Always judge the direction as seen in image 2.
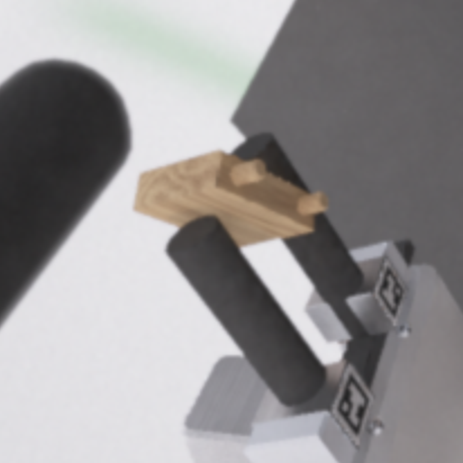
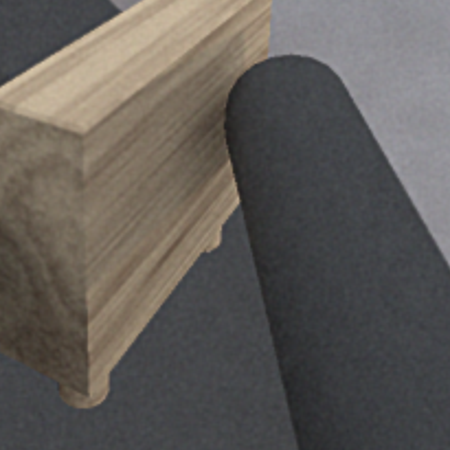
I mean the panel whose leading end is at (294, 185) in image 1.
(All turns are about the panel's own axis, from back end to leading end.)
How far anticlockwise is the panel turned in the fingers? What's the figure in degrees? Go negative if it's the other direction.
-31.1
